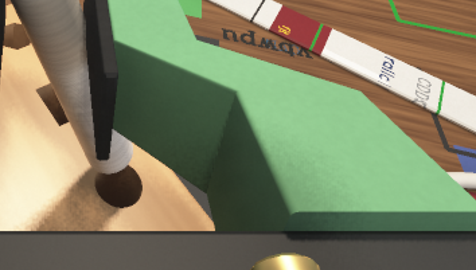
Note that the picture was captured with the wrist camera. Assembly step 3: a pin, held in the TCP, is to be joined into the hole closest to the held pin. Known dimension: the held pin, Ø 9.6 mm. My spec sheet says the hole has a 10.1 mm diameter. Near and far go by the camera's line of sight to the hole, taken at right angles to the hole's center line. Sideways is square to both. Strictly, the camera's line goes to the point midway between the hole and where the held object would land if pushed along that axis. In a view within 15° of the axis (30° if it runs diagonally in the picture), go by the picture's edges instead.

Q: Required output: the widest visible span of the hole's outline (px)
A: 51 px
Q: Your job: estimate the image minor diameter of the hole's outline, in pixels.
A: 43 px
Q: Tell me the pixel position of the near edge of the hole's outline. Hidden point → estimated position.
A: [112, 205]
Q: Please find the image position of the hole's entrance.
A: [118, 183]
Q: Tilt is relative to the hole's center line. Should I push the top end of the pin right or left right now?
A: Right
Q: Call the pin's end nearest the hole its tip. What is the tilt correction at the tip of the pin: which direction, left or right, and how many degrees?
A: Left, 20°
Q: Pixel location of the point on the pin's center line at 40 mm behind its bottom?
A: [53, 18]
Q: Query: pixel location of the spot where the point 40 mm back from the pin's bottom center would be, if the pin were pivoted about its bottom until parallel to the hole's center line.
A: [149, 12]
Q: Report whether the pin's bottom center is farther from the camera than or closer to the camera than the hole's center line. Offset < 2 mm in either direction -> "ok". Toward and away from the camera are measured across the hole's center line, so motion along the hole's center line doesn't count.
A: ok
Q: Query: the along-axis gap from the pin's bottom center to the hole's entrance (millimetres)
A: 8.1 mm
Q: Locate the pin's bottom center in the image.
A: [109, 150]
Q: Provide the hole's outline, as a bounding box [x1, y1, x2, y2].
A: [94, 161, 142, 207]
